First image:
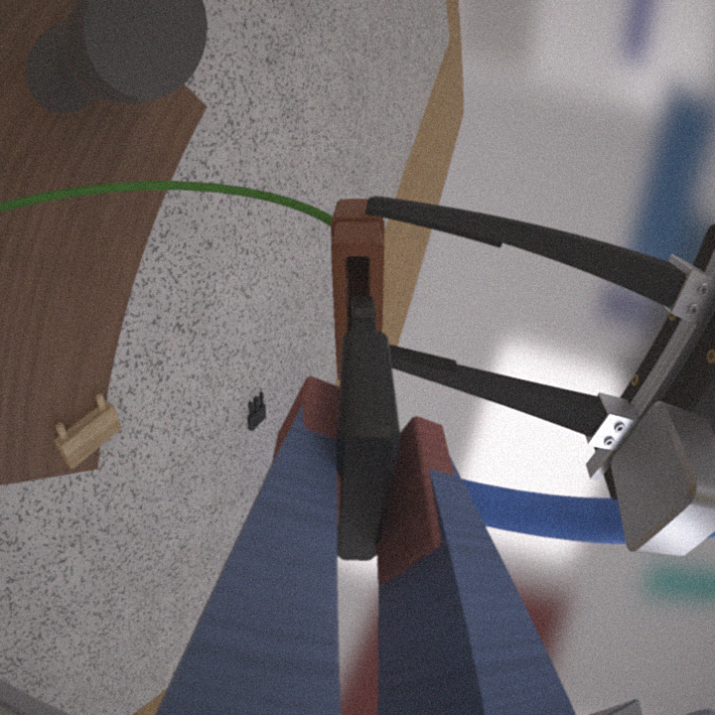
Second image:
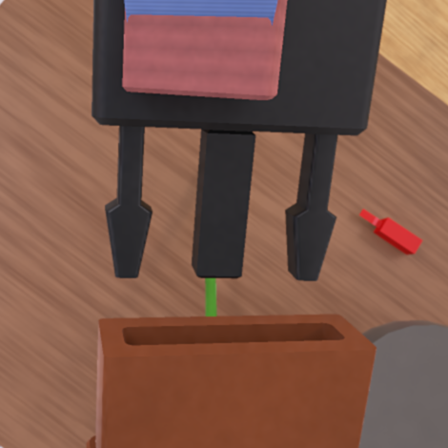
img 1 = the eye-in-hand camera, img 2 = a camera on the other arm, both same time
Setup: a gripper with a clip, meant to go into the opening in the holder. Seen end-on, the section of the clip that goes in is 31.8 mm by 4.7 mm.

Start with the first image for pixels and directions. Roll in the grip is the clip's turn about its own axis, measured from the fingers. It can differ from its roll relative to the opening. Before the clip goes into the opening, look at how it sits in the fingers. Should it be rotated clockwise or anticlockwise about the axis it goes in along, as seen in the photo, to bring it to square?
It should be rotated clockwise.
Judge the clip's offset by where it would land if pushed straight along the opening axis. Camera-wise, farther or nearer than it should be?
Farther
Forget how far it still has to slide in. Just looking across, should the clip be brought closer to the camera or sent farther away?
closer
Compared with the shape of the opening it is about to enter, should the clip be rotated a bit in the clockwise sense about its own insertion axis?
No
